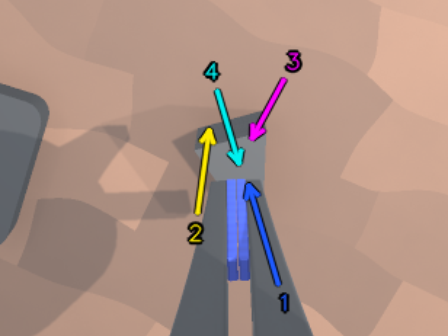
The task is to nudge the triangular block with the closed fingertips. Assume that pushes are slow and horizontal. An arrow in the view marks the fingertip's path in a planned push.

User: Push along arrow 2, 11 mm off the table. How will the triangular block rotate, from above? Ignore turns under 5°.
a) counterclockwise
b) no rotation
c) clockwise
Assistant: c
